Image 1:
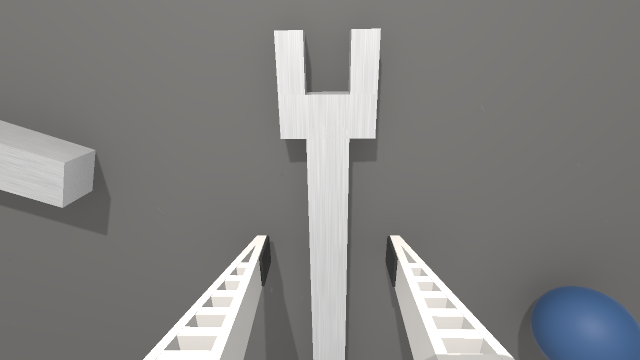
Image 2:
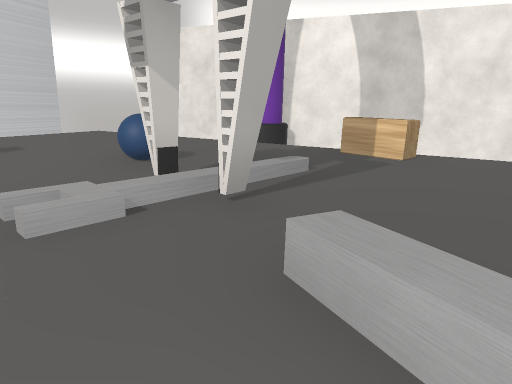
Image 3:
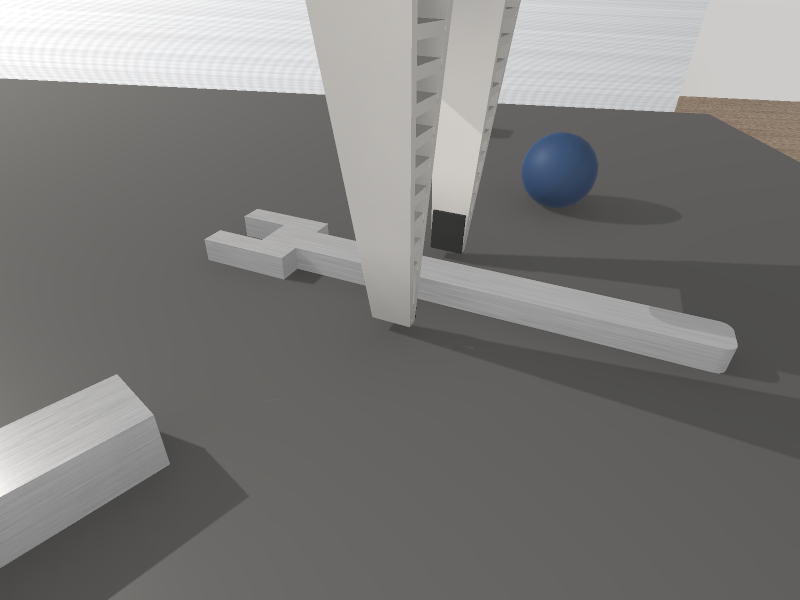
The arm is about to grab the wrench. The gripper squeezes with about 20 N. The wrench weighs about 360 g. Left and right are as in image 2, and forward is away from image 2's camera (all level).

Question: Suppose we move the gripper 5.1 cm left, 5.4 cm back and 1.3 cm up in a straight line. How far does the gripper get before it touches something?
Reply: All the way
